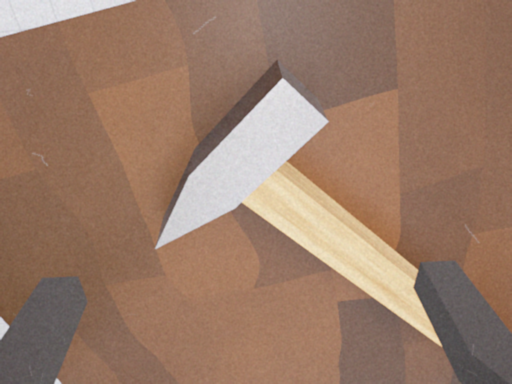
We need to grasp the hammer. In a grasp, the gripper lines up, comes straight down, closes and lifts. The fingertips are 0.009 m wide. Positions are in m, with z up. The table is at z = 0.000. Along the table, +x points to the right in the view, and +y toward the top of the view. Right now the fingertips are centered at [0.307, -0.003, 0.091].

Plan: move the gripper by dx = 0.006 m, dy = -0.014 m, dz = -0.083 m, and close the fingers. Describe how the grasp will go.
It's held firmly, and lifts cleanly.

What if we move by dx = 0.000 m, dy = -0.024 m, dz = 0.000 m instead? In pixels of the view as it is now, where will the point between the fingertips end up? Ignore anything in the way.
[251, 341]

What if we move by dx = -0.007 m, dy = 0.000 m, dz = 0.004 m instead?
[223, 294]

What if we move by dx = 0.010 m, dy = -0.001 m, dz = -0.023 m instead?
[281, 225]

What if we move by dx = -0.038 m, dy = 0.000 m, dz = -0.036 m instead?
[128, 203]
